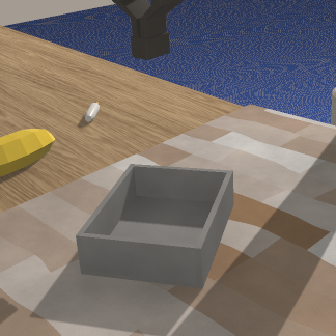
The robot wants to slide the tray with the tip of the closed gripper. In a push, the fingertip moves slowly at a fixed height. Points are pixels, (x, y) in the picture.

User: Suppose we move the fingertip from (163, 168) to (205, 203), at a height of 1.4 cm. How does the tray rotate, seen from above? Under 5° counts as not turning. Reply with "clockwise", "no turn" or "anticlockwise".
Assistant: clockwise
